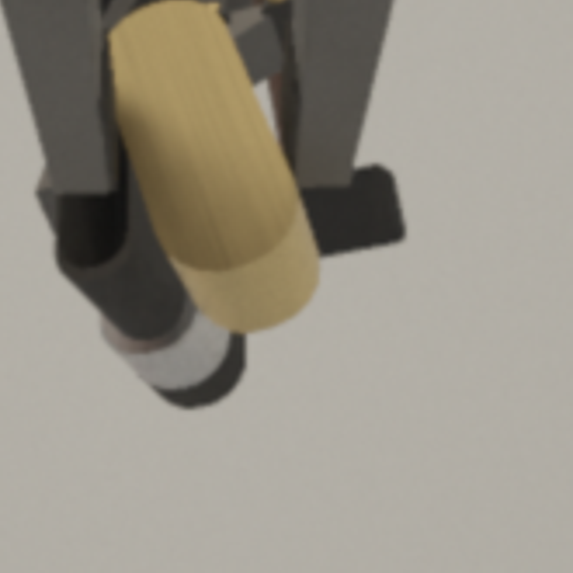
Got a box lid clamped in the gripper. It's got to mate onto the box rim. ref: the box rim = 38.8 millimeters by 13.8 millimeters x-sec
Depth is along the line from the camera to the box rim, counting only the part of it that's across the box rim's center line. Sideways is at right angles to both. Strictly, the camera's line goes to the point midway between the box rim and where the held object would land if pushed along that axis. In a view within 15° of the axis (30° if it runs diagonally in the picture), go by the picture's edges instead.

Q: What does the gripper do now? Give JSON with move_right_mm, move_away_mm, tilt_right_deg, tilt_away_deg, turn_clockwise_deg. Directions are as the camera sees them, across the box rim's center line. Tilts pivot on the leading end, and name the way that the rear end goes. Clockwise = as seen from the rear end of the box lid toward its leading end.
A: {"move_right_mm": -14.2, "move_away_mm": 28.1, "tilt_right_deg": -4, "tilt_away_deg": 4, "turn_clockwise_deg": 15}

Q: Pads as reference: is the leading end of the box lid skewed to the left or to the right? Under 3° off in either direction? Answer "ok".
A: right

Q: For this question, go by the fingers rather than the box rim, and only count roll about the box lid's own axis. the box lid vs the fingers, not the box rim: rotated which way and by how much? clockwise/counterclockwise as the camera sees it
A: counterclockwise, 16.4°
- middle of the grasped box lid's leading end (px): [224, 196]
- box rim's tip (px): [94, 176]
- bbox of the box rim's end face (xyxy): [54, 82, 132, 281]
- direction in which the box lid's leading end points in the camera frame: [0.25, 0.52, 0.82]

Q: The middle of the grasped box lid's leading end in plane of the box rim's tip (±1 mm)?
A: no
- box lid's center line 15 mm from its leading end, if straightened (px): [189, 142]
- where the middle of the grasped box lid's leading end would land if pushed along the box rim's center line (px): [251, 238]
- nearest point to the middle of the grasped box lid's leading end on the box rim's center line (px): [60, 135]
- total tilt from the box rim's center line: 5.9°
